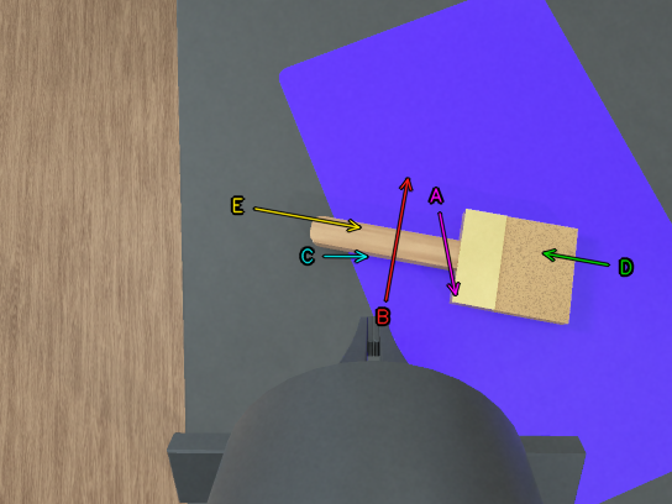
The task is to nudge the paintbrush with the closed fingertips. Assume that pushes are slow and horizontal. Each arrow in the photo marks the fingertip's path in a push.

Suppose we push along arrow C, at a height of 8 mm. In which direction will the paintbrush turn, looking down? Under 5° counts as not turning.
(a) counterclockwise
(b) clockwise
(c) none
c
